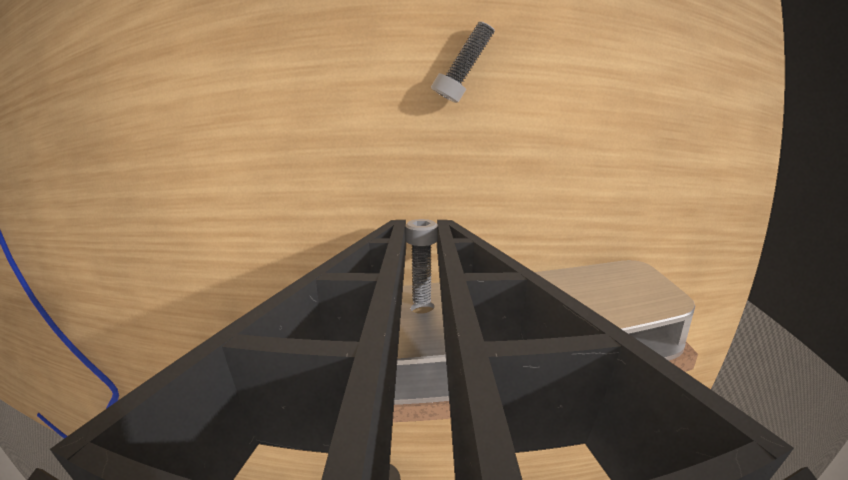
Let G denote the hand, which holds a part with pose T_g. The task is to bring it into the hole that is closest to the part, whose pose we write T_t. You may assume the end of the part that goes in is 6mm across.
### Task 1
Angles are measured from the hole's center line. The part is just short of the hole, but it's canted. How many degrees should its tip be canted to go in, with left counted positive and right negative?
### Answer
-6°

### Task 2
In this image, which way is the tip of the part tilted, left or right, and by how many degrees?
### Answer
Left, 6 degrees

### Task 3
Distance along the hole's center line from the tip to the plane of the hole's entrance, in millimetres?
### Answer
0 mm

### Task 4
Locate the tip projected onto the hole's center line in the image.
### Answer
(422, 306)

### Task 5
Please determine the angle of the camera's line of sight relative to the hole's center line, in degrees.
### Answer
60

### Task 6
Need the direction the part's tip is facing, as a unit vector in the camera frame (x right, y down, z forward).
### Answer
[0.00, 0.94, 0.33]

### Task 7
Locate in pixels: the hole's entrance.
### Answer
(422, 307)

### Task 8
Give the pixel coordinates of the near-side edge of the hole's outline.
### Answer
(423, 313)

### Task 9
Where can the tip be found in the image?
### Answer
(421, 300)

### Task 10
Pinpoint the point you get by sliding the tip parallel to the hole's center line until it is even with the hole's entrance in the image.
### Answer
(421, 301)

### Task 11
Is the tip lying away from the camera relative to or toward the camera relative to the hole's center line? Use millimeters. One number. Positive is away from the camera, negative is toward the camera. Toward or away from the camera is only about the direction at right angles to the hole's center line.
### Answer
4

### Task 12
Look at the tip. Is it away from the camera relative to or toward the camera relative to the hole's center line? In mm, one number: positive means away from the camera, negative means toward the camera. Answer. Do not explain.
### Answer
4
